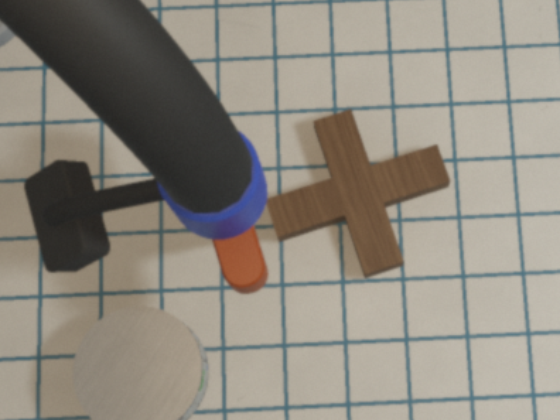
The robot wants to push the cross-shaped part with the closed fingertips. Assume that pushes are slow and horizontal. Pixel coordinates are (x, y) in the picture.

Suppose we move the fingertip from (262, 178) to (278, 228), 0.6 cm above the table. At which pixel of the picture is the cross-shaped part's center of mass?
(358, 193)

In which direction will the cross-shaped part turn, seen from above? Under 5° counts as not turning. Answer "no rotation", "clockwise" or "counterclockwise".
counterclockwise
